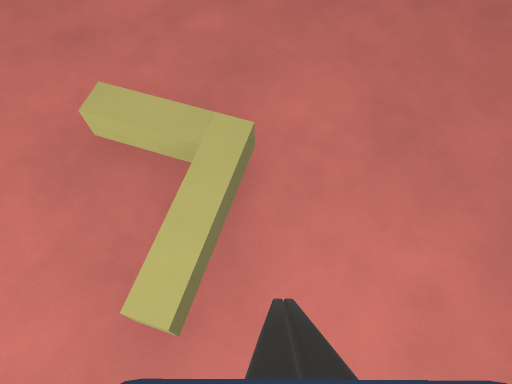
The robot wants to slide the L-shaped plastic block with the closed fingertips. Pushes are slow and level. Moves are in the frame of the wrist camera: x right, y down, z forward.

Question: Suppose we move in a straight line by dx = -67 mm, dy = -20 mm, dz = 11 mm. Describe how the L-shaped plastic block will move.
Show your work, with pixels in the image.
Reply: The push goes from (283, 305) to (140, 256).
In the image, it goes mostly left.
The center of mass is at (179, 176). Projected to the push's height, it's at (176, 171).
The push's line passes below the center of mass.
Pushing left, below the center of mass, turns it clockwise.
Answer: It slides, and turns clockwise by about 20° (seen from above).

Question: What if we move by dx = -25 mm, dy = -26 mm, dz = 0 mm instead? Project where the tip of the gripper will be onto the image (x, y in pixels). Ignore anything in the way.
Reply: (226, 246)

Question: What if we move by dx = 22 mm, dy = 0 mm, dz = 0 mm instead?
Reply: (333, 305)

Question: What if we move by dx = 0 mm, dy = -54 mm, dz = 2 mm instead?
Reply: (282, 183)
